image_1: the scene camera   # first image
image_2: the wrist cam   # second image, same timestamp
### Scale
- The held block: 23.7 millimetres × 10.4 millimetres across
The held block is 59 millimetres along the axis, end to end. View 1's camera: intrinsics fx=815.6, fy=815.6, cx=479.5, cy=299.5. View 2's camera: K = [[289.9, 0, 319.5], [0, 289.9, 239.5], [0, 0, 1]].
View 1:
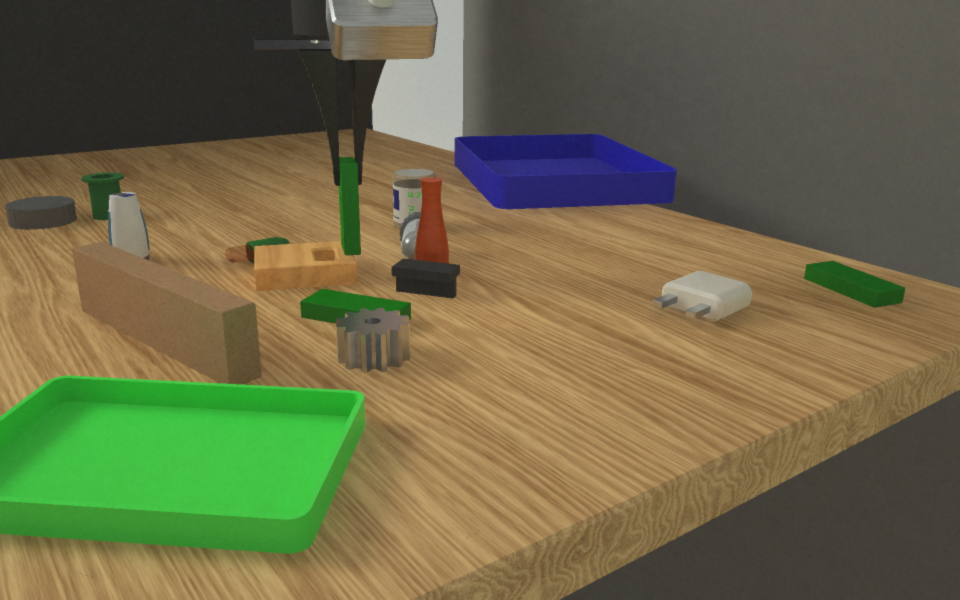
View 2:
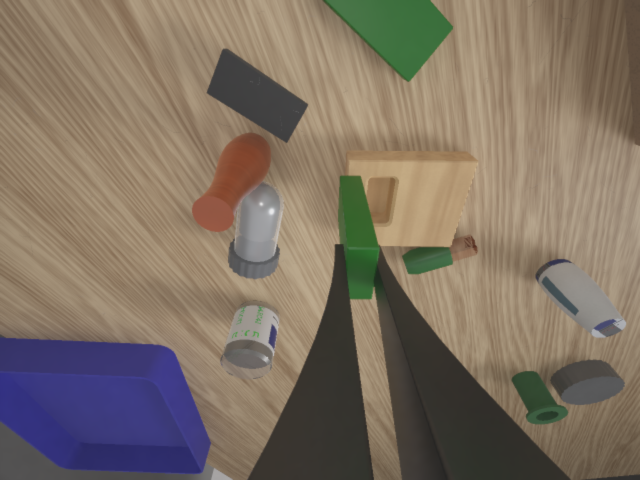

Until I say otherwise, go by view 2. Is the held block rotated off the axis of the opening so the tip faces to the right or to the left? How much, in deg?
0 degrees
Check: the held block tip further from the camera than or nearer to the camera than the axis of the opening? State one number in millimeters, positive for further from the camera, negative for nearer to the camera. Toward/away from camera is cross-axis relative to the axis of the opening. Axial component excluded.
-9.1
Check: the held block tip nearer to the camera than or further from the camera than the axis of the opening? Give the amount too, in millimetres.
9.1 mm nearer
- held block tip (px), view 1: [350, 250]
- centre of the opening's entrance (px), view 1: [325, 253]
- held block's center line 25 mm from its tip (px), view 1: [349, 212]
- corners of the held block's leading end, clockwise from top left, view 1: [342, 245], [356, 244], [360, 254], [345, 255]
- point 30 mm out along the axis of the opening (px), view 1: [322, 209]
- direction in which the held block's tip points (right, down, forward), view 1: [-0.01, 0.94, 0.35]
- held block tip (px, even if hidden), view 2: [348, 197]
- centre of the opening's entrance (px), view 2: [379, 202]
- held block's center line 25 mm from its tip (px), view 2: [352, 223]
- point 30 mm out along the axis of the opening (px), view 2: [389, 235]
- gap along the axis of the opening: 2.9 mm
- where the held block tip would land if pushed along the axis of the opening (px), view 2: [348, 194]
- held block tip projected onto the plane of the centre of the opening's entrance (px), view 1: [351, 254]
